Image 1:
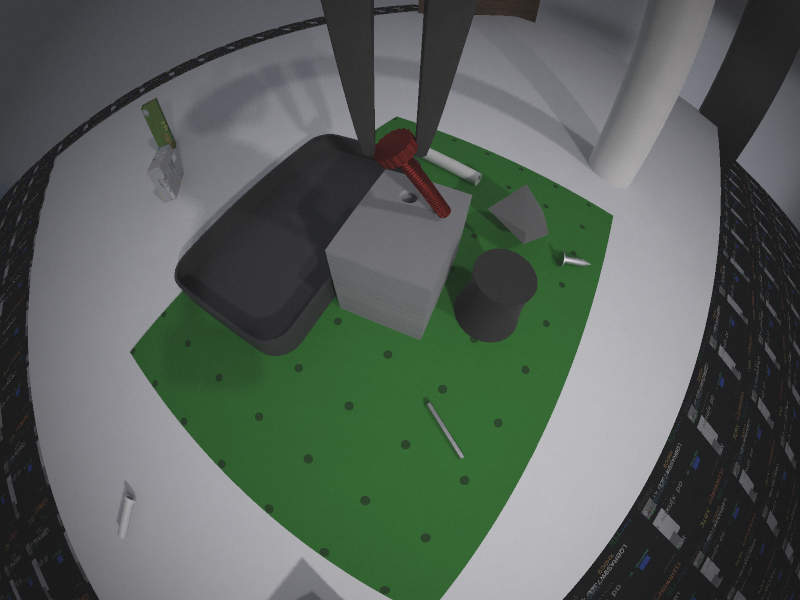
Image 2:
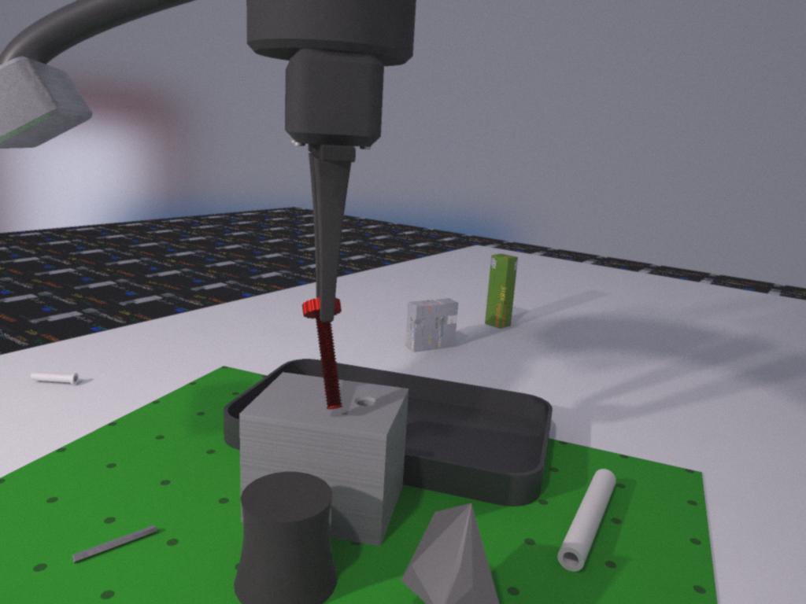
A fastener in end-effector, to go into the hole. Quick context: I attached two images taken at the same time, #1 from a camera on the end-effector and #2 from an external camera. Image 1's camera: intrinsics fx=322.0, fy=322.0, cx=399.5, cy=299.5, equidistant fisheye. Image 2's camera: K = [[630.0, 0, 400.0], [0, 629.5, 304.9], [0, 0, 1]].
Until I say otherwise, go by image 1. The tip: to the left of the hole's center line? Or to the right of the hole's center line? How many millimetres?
Right, 20.2 mm

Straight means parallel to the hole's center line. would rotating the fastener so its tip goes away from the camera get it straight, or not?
no

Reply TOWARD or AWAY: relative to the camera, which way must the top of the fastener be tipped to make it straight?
AWAY

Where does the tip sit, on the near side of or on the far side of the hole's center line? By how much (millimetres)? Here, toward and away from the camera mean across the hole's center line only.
Near side, 15.5 mm

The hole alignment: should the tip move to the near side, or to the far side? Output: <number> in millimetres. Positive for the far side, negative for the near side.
+15.5

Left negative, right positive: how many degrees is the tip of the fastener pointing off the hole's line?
31°

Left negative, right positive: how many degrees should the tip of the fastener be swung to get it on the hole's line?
-31°
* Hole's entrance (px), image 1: (409, 196)
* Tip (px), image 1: (444, 212)
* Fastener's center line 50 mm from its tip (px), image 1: (395, 148)
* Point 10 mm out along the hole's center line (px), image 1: (410, 182)
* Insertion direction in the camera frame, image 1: [-0.03, 0.50, 0.86]
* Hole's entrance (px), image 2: (365, 401)
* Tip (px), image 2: (334, 408)
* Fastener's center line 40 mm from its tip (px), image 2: (324, 327)
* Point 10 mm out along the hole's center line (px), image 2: (366, 383)
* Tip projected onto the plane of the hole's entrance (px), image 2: (334, 418)
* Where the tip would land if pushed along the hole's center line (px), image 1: (443, 219)
